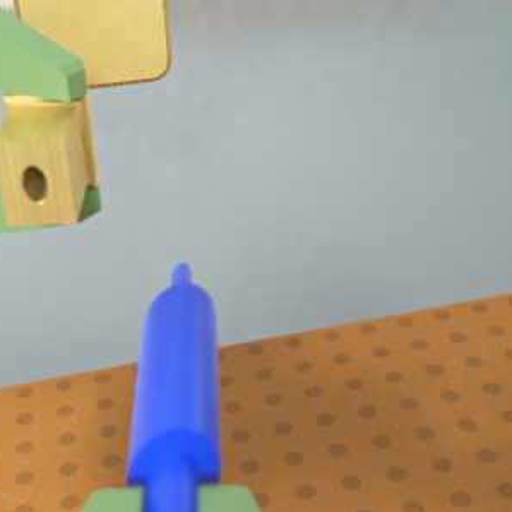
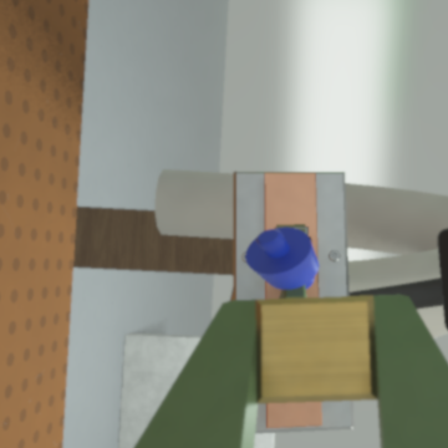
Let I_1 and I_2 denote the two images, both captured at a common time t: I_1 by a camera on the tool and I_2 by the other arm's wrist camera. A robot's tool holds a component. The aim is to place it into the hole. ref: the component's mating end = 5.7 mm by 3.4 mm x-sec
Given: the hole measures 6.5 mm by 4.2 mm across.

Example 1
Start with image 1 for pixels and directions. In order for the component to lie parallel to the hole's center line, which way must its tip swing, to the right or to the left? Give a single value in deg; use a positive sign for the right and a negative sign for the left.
0.0
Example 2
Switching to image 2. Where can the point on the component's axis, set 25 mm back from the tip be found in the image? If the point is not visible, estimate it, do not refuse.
(282, 256)
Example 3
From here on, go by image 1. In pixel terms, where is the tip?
(181, 273)
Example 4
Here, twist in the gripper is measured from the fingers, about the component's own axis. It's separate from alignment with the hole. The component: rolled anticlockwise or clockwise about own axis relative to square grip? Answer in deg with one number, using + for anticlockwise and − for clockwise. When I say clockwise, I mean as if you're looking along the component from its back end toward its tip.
-16.0
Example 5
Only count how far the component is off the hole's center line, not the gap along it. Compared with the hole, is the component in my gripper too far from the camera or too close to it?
It's too far from the camera.
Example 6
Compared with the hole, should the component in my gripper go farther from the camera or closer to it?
It should go closer to the camera.
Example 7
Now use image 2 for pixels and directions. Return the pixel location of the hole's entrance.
(323, 350)
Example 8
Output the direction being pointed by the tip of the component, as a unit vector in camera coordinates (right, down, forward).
[-0.01, -0.17, -0.99]
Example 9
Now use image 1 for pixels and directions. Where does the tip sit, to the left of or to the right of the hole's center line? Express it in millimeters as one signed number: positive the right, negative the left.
+26.6
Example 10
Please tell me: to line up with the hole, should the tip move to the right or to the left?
Left
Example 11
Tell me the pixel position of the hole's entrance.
(34, 184)
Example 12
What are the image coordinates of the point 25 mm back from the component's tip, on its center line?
(177, 360)
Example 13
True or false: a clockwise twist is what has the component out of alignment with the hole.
True
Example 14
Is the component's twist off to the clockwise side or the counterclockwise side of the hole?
clockwise
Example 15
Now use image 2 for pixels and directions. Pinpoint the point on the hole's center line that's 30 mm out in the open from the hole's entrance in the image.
(330, 351)
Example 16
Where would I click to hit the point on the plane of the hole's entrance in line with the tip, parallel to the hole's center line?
(259, 224)
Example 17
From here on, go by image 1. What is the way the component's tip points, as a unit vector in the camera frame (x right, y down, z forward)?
[-0.01, -0.64, 0.77]
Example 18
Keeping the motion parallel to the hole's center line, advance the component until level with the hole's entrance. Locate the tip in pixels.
(182, 244)
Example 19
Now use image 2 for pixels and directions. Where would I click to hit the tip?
(268, 236)
